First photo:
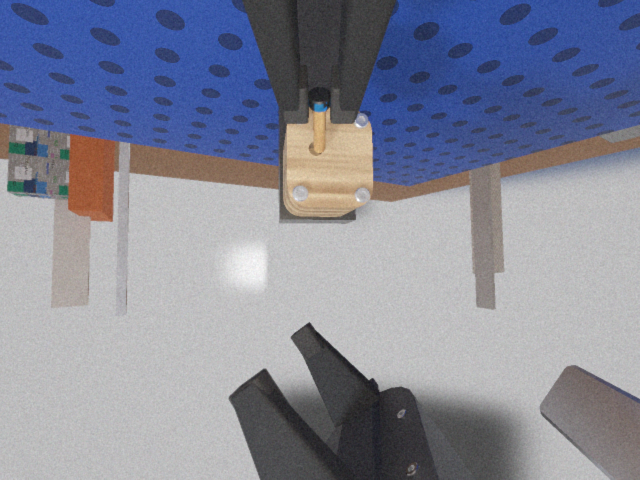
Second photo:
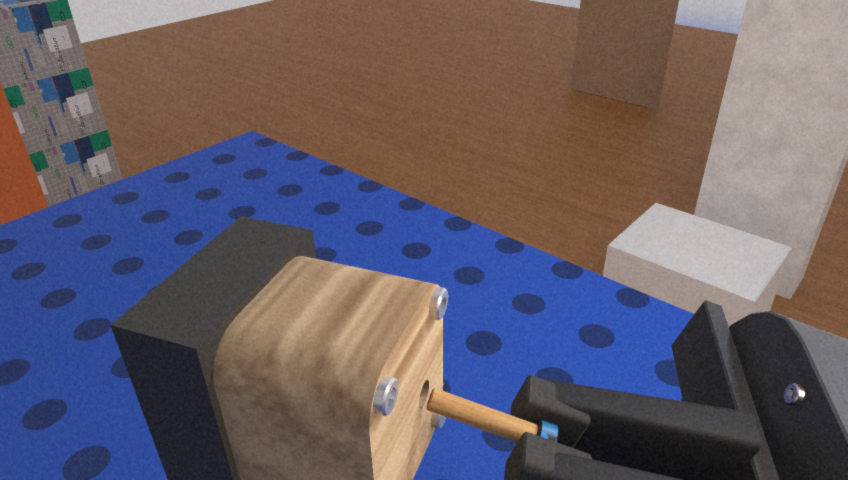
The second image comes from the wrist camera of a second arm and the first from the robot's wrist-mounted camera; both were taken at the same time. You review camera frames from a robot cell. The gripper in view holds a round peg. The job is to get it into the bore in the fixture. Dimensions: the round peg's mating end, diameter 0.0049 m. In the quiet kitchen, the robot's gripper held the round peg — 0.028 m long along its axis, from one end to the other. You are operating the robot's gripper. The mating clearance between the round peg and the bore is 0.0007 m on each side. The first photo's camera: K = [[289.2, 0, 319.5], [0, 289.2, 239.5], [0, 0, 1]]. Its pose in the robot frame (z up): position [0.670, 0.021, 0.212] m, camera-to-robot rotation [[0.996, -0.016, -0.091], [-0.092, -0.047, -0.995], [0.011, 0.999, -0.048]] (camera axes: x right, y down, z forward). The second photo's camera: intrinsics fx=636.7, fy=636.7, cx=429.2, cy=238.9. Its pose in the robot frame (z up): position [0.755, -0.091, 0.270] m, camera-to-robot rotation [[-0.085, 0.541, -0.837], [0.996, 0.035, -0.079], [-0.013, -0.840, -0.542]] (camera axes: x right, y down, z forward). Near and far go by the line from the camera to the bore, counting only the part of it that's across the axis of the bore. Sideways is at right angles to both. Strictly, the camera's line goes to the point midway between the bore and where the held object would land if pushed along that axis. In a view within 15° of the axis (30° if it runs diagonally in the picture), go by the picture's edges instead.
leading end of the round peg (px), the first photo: (319, 148)
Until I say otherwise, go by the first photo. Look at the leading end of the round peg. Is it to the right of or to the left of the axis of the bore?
right
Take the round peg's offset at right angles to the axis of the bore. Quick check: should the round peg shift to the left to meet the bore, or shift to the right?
It should shift to the left.
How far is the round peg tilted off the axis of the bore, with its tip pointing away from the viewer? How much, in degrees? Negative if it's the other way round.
-12.6
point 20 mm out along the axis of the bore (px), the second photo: (513, 417)
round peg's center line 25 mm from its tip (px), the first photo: (319, 102)
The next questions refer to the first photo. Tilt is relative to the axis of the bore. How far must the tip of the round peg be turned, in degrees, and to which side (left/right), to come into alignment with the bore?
16.2 degrees, left
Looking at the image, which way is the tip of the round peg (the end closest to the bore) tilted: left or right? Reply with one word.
right
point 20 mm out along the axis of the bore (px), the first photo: (324, 129)
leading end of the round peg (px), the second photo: (429, 398)
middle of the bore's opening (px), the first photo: (315, 148)
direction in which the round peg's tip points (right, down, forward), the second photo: [-0.94, -0.34, -0.02]
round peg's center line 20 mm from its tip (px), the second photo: (516, 429)
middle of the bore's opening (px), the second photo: (424, 394)
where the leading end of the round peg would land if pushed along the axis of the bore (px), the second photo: (422, 396)
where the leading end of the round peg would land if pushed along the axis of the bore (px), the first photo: (318, 150)
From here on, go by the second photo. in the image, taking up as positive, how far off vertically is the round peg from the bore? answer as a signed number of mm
-0.6 mm
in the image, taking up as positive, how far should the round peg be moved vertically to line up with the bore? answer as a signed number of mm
+0.6 mm
